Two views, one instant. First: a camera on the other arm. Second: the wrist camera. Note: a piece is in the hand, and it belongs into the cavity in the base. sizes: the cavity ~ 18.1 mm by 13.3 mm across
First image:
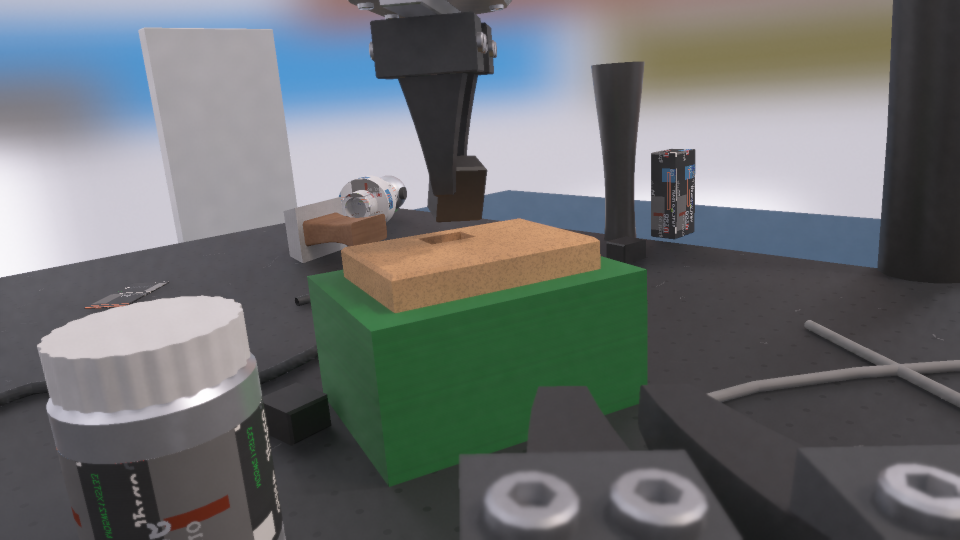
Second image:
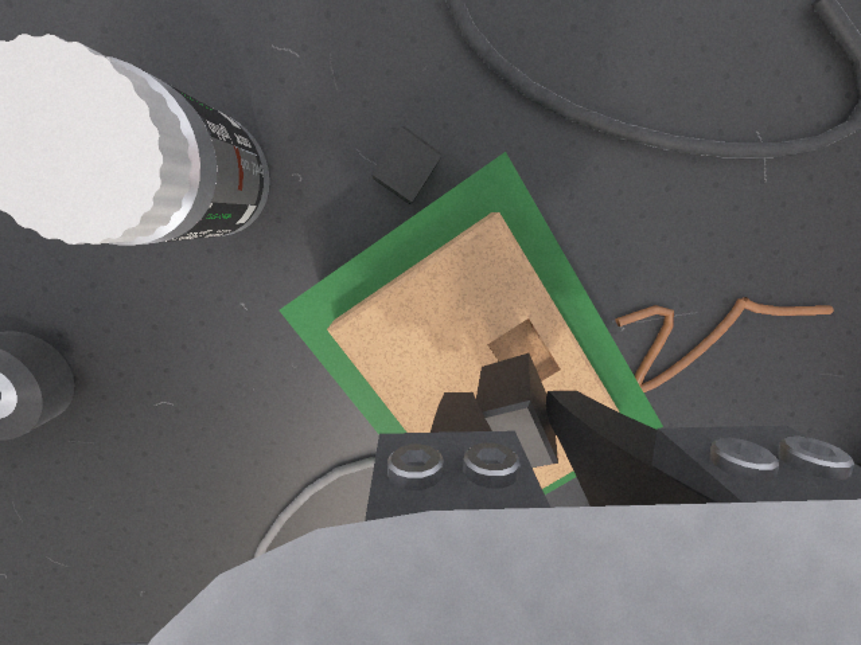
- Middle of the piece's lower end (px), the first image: (454, 214)
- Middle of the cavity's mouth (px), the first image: (446, 237)
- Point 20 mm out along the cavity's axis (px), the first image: (442, 184)
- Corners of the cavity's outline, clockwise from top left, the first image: (417, 238), (460, 231), (476, 236), (431, 244)
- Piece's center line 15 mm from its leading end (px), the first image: (457, 176)
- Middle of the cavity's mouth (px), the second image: (524, 357)
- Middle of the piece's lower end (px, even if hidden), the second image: (517, 385)
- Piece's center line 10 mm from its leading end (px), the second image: (516, 409)
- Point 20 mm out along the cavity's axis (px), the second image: (547, 387)
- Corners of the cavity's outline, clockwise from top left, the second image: (487, 344), (528, 318), (560, 369), (520, 394)
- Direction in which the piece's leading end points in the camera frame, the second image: [0.20, -0.44, 0.88]
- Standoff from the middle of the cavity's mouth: 9.3 mm
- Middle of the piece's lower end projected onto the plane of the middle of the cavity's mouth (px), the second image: (509, 371)
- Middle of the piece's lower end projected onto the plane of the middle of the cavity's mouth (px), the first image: (456, 239)
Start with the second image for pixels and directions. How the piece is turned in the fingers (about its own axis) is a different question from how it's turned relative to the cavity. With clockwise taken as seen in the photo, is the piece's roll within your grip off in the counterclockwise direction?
Yes
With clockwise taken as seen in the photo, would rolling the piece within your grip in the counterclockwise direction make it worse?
Yes
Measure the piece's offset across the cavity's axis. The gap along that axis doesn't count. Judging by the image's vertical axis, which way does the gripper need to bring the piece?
Up
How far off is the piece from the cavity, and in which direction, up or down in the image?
4.2 mm down
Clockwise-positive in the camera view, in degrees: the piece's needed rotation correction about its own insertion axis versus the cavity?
-9°
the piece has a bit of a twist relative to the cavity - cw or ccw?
cw
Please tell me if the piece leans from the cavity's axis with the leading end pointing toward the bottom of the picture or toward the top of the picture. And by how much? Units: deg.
Up, 11°
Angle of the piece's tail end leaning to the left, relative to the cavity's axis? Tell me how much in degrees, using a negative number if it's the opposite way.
+14
